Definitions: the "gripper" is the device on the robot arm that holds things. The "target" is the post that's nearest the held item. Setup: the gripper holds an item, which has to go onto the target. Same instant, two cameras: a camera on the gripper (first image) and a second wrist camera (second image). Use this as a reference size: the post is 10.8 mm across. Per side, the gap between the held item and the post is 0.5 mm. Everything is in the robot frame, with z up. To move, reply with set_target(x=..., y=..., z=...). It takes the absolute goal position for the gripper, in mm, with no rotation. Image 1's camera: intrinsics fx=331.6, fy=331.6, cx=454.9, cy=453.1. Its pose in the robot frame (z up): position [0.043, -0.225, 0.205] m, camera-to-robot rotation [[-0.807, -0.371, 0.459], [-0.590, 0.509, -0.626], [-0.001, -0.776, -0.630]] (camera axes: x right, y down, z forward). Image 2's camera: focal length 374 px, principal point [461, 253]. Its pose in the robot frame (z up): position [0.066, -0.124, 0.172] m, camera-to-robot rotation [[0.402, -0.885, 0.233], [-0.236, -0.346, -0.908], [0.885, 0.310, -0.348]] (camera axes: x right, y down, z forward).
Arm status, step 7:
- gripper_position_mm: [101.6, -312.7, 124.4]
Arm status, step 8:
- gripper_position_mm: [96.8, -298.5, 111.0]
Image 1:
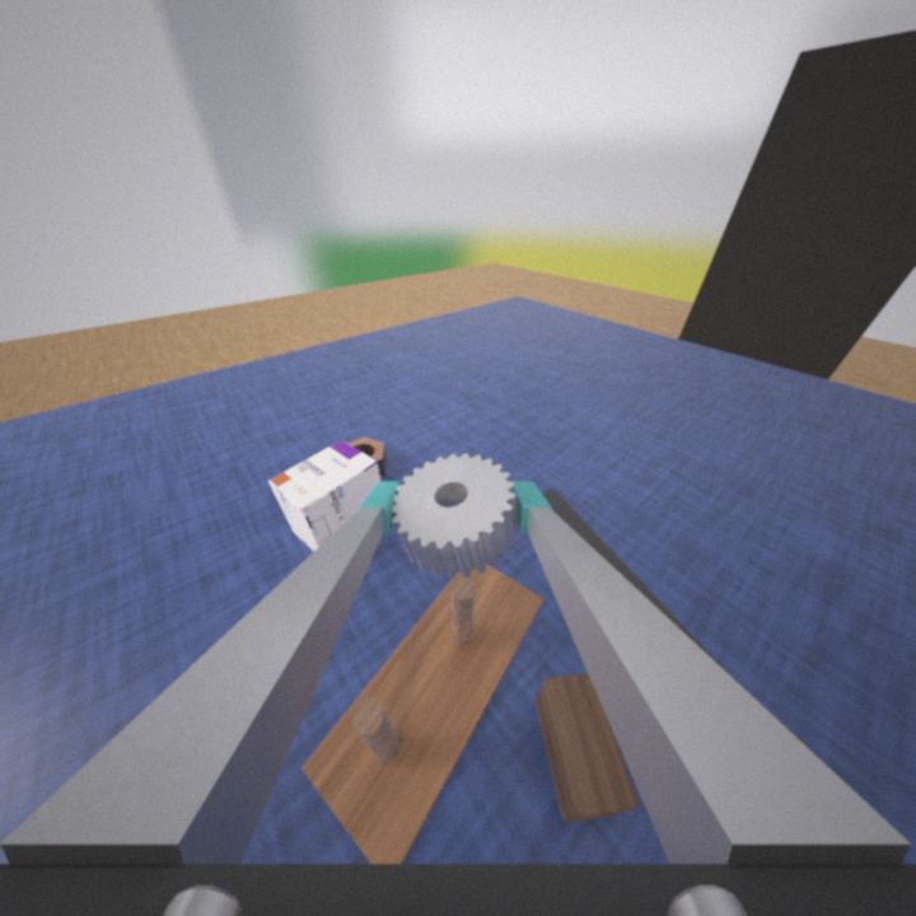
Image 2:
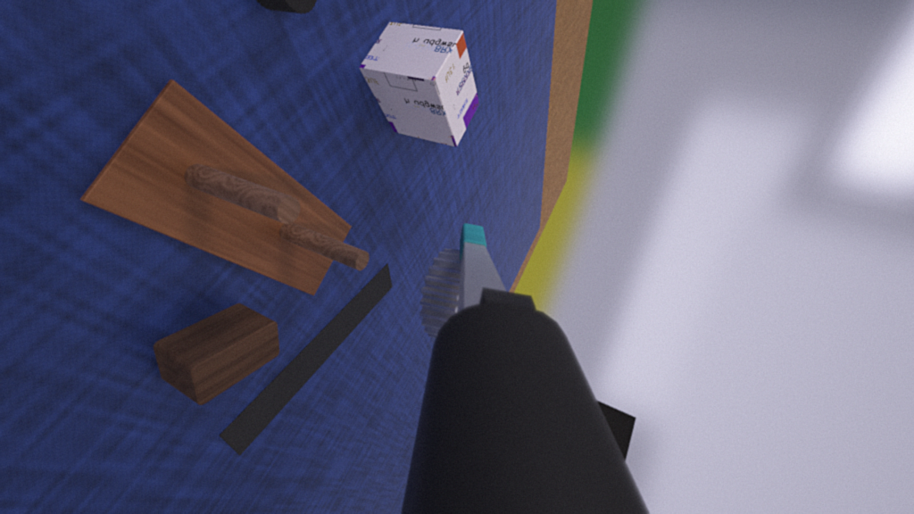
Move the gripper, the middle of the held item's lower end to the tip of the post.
set_target(x=97.1, y=-302.2, z=60.7)
